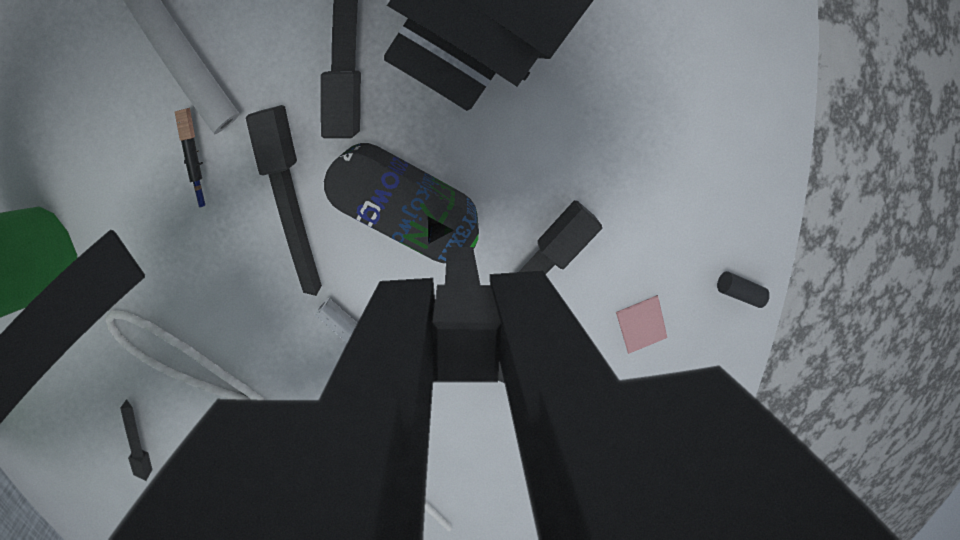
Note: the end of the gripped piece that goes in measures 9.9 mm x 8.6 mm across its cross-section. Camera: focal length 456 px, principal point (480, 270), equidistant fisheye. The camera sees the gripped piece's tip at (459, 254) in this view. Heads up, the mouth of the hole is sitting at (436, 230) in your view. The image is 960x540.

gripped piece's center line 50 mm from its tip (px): (462, 295)
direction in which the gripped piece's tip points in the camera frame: [-0.06, -0.26, 0.96]
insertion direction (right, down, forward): [-0.04, -0.45, 0.89]
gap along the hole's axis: 10.8 mm
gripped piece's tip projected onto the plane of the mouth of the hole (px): (460, 242)

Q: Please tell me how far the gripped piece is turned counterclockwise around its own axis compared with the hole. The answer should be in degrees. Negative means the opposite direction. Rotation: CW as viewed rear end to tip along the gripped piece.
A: 29.1

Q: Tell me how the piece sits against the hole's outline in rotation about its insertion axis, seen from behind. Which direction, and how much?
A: Counterclockwise, 29.1 degrees

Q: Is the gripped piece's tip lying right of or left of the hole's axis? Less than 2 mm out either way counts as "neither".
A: right

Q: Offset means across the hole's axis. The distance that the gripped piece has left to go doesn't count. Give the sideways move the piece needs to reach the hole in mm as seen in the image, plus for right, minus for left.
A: -9.7 mm

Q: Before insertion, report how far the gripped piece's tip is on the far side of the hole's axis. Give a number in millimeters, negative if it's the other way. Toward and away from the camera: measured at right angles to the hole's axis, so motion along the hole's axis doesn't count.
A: 4.8

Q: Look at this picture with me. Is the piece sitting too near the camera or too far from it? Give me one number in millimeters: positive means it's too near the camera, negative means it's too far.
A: -4.8 mm

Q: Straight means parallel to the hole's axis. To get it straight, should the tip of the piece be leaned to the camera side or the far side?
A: Lean it 11.5° to the camera side.

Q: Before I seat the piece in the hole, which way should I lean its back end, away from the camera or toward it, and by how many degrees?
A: Away from the camera, by 11.5 degrees.
